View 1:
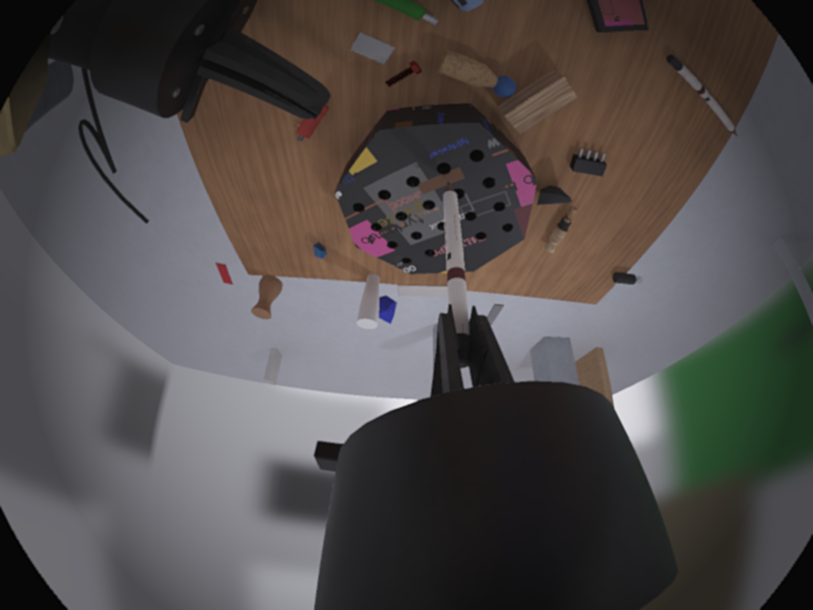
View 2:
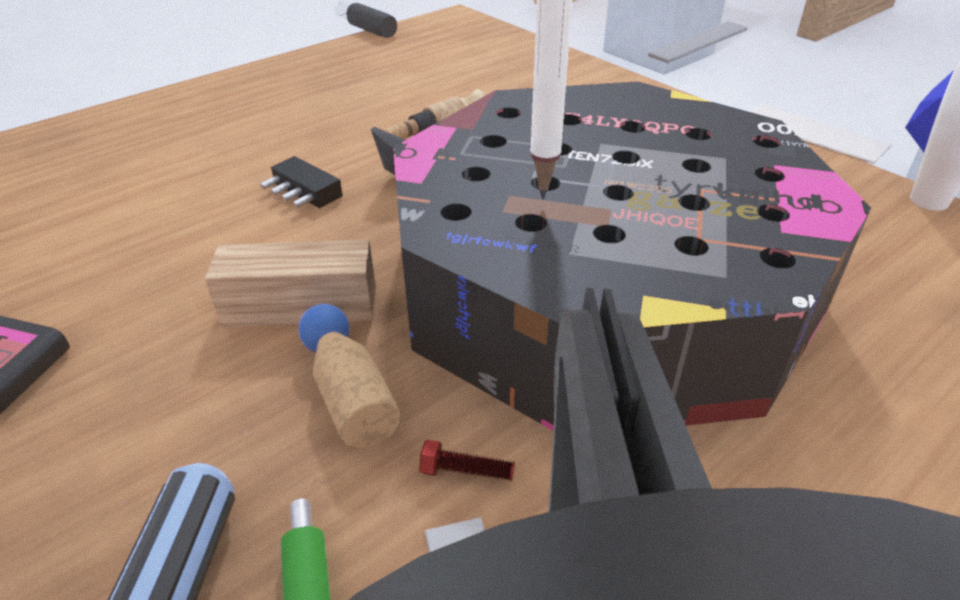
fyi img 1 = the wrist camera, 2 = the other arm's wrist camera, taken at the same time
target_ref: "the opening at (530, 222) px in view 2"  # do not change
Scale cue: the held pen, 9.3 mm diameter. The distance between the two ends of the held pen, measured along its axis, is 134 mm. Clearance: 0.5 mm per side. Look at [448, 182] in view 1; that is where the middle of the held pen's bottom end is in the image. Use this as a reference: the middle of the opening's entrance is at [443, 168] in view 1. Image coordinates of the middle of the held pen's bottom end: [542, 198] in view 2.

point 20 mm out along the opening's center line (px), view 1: [445, 183]
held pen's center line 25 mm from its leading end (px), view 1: [450, 202]
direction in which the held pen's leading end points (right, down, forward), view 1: [0.04, -0.85, 0.52]
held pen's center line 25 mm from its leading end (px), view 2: [547, 128]
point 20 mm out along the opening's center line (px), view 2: [533, 167]
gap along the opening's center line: 3 mm
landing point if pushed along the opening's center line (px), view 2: [542, 205]
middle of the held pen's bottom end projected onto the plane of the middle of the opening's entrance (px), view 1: [448, 180]

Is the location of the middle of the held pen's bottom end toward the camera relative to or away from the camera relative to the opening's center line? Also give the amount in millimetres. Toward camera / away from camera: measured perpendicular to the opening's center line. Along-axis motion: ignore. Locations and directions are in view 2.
10 mm away

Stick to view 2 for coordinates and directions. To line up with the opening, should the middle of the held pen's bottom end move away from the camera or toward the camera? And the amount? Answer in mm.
10 mm toward

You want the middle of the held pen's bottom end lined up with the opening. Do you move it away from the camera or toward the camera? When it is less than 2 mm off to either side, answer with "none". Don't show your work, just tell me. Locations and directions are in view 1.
toward

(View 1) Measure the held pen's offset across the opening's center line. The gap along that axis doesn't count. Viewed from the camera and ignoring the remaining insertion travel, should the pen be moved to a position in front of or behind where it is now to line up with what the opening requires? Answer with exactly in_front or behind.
in_front
